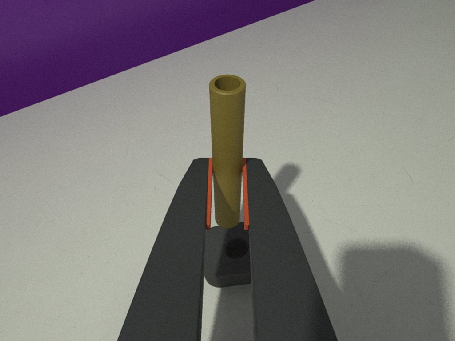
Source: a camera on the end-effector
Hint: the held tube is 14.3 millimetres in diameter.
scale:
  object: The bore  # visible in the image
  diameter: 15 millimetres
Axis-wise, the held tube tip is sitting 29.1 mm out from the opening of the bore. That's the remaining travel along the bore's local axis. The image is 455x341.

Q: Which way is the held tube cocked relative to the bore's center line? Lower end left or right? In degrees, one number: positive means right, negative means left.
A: -9

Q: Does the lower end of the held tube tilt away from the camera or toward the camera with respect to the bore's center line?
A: Away

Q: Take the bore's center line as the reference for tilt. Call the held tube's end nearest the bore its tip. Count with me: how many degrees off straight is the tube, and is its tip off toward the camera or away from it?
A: 7 degrees, away from the camera.

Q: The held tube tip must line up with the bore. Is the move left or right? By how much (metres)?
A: Right, 0.0002 m

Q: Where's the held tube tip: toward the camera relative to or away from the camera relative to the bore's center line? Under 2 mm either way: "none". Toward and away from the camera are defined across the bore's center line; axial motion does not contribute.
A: none

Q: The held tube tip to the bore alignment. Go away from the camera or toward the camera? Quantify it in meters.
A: Toward, 0.0001 m

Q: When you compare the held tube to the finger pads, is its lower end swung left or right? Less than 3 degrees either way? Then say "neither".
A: neither
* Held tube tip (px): [227, 217]
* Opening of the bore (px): [236, 247]
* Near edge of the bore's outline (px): [239, 257]
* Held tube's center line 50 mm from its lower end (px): [227, 153]
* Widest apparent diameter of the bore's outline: 24 px
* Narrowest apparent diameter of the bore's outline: 20 px
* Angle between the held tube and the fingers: 90 degrees
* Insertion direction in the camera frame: [0.18, 0.73, 0.65]
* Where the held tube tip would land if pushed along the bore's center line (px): [236, 247]
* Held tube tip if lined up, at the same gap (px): [227, 218]
